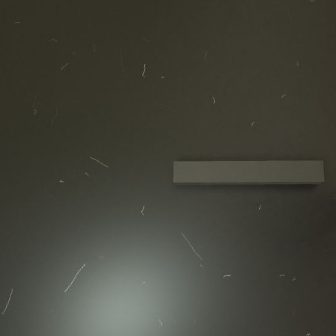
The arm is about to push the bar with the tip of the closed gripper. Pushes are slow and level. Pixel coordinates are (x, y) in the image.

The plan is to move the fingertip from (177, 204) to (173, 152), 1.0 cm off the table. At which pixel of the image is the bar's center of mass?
(247, 172)

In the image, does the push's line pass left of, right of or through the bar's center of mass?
Left of it

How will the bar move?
It slides, and turns clockwise by about 20° (seen from above).
